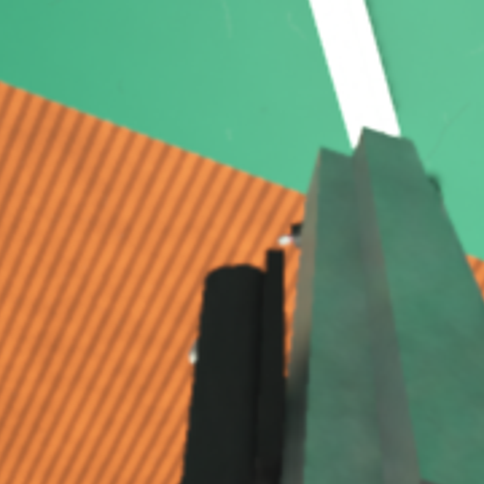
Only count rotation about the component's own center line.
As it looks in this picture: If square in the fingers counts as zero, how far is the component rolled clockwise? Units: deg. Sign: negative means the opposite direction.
17
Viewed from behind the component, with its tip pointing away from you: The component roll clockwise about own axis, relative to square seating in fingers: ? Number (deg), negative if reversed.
17
